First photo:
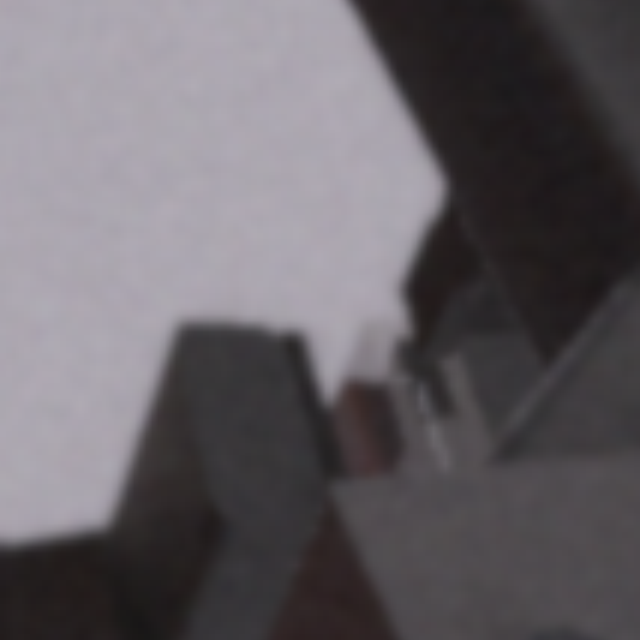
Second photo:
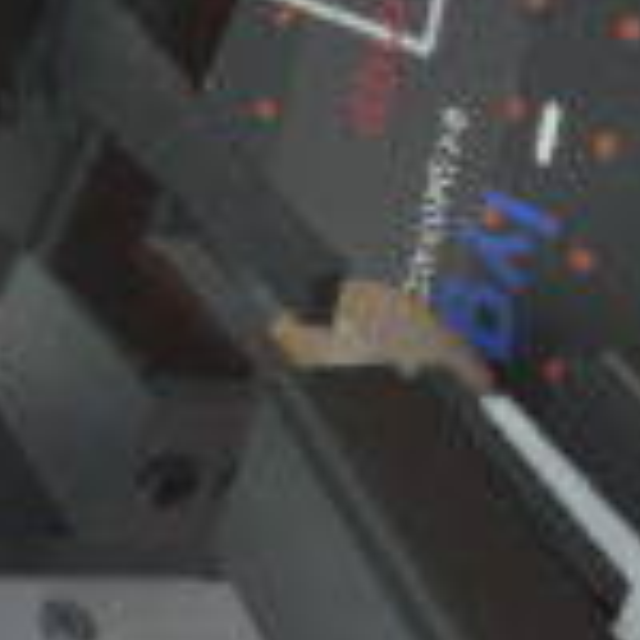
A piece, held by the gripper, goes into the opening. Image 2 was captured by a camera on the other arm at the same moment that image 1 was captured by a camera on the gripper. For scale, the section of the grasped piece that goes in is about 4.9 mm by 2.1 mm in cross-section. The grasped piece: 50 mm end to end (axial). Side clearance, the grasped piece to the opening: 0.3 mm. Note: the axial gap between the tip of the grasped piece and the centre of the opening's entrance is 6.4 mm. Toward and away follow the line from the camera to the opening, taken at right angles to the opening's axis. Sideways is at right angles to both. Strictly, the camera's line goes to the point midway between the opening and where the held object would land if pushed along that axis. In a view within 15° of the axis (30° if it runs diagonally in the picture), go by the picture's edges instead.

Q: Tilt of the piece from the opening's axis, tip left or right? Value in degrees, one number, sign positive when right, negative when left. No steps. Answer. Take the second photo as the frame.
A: 0.4

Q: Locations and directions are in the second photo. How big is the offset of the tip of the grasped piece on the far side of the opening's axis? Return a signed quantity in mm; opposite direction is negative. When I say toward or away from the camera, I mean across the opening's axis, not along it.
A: 2

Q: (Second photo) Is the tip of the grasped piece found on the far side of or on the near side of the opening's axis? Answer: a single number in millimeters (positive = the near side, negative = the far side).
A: -2
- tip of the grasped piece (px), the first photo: (425, 328)
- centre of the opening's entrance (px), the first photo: (426, 380)
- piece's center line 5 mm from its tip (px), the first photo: (446, 282)
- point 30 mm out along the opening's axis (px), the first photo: (563, 80)
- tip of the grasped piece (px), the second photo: (324, 300)
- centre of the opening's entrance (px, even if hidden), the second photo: (362, 372)
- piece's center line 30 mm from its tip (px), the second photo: (80, 28)
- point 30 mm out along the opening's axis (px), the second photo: (100, 69)
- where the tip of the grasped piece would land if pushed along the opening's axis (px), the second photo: (390, 375)
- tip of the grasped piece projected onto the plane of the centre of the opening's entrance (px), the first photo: (399, 386)
